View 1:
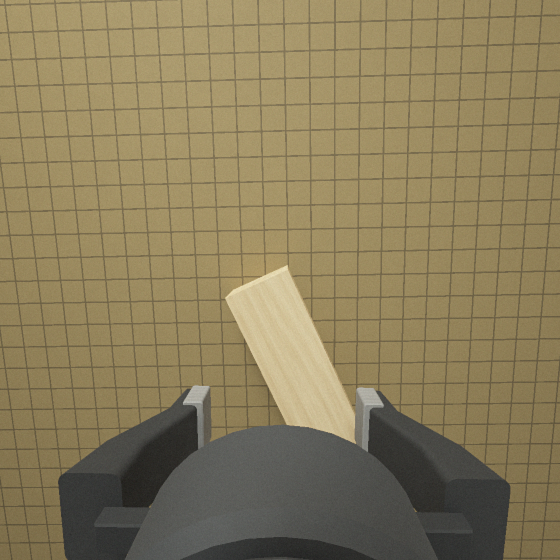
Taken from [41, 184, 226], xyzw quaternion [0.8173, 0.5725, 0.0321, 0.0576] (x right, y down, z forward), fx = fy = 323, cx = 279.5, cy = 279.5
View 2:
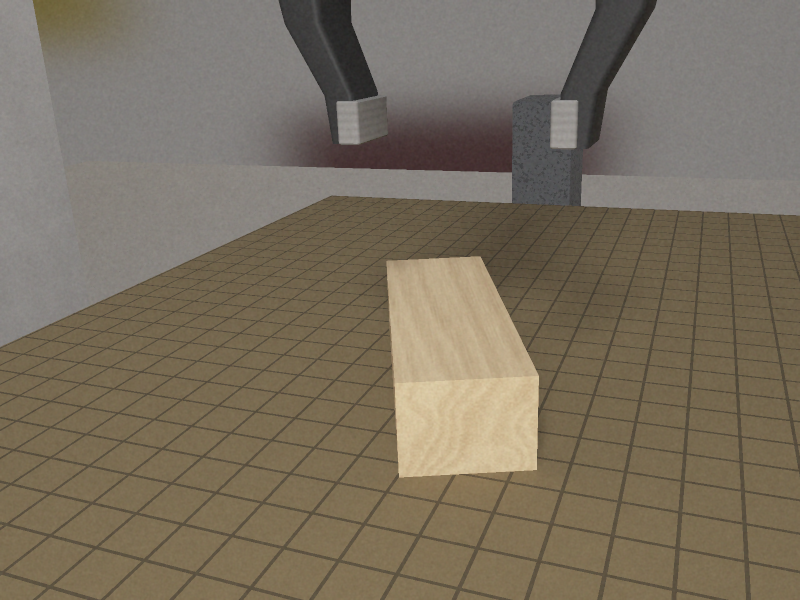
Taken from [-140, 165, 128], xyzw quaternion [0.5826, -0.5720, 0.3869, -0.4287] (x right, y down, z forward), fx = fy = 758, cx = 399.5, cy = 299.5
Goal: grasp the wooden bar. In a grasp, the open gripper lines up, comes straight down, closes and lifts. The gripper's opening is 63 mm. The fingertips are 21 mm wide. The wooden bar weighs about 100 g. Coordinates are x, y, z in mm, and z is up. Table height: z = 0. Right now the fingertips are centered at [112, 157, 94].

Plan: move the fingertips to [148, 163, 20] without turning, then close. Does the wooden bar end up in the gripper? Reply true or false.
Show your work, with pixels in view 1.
Open fingertips: [263, 396] and [356, 397]
Their height above the table: 20 mm
Way in: clear.
The fingers overlap it by 12 mm from their tips.
Width at the pads: 55 mm
Once gripped, the pads press on it about 10° from head-on.
Weight: about 100 g
Center of mass: [297, 364], 23 mm horizontally from the middle of where it's gripped
The pads can hold that.
Answer: true

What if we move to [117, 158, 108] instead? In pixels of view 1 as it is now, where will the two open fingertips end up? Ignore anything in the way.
[209, 442] and [369, 444]

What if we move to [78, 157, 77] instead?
[192, 328] and [324, 330]
